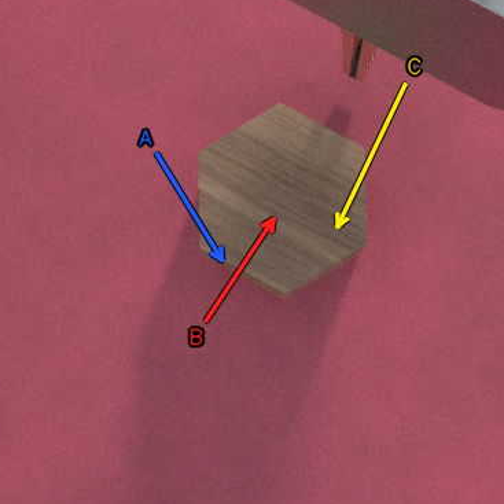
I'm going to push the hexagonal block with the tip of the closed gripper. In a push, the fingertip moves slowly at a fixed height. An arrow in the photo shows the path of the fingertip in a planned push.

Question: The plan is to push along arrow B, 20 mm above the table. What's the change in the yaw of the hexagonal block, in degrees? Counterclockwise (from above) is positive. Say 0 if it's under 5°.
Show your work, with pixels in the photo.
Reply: The push goes from (206, 320) to (273, 219).
In the photo, it goes mostly up.
The center of mass is at (282, 205).
The push's line passes through the center of mass.
Pushing up, through the center of mass, slides it with almost no turn.
Answer: 0
